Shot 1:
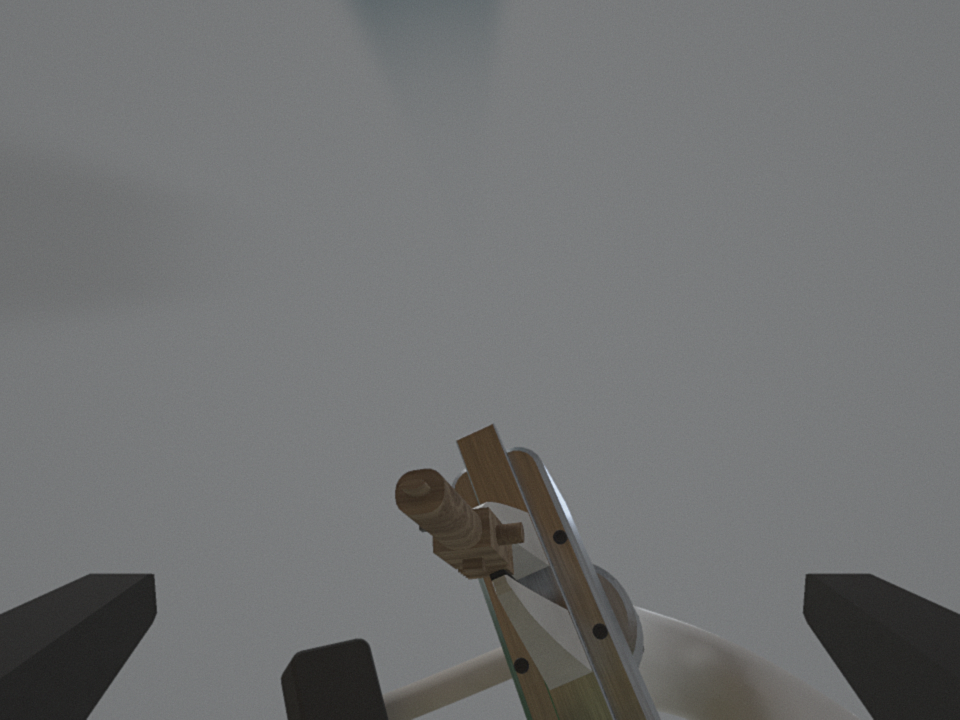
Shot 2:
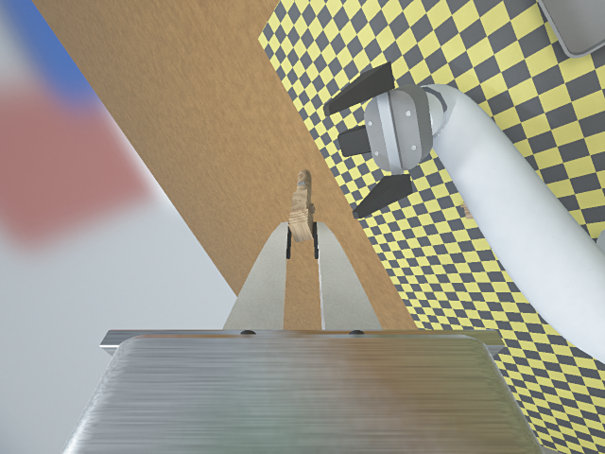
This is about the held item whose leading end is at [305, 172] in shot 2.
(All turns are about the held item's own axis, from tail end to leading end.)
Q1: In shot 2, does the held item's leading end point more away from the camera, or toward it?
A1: Away

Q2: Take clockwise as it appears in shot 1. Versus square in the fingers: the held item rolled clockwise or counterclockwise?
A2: Clockwise

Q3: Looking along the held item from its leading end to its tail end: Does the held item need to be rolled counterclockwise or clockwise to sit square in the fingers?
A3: Counterclockwise

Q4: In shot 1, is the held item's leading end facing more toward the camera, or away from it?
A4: Toward

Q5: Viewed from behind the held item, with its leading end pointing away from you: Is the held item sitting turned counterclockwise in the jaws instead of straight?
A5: Yes
